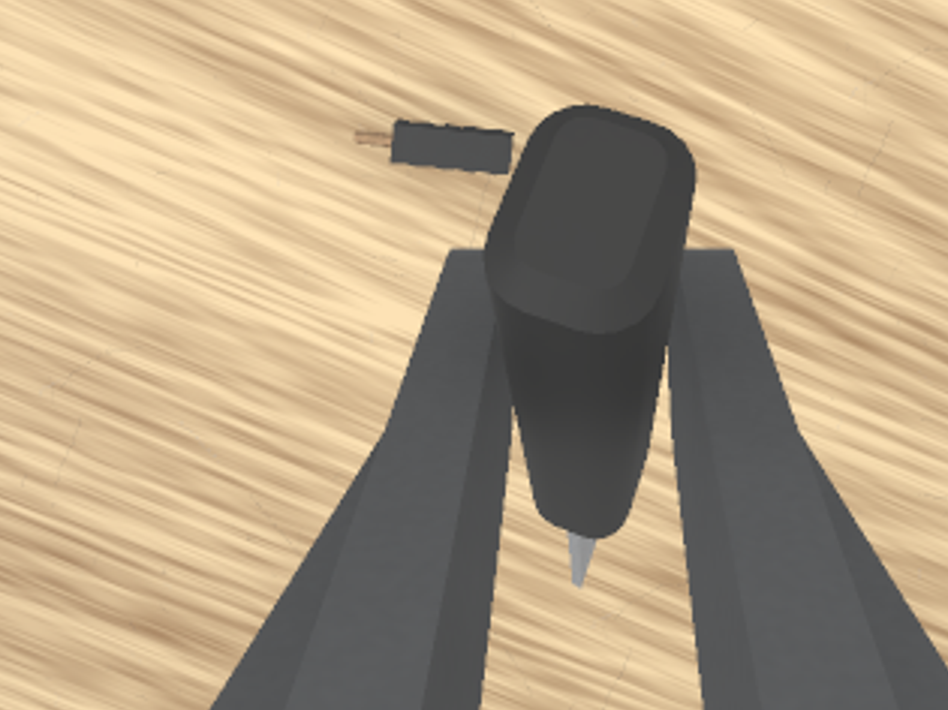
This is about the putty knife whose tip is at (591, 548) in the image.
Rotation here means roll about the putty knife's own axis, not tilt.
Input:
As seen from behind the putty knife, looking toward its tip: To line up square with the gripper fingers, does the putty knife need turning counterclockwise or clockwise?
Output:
Counterclockwise
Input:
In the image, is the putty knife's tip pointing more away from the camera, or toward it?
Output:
Away
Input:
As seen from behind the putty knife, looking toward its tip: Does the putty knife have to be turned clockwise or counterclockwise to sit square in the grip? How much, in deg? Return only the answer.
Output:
Counterclockwise, 19.5°
